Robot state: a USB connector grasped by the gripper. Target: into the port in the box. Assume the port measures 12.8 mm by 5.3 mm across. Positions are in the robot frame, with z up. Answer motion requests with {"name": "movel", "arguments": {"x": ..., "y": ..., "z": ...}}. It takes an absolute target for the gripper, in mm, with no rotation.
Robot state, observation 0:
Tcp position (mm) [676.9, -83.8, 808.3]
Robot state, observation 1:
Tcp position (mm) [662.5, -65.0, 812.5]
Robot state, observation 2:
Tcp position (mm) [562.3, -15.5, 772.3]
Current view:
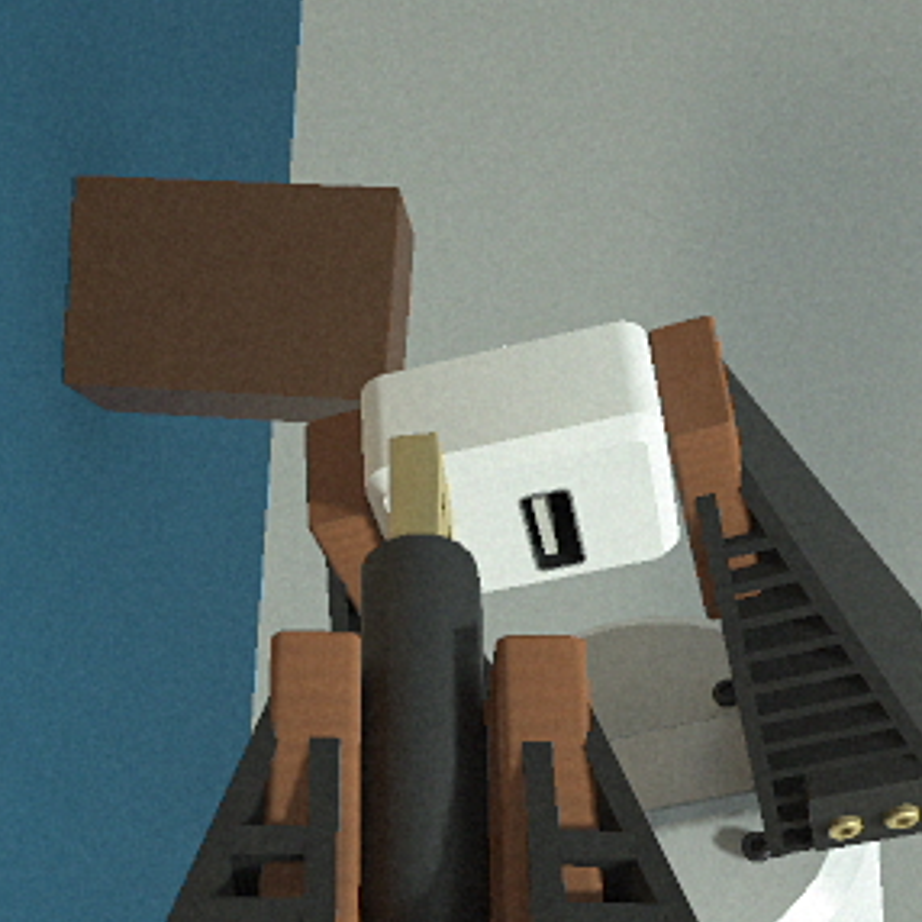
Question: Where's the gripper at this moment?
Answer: [562.3, -15.5, 772.3]
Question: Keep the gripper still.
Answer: {"name": "movel", "arguments": {"x": 562.3, "y": -15.5, "z": 772.3}}
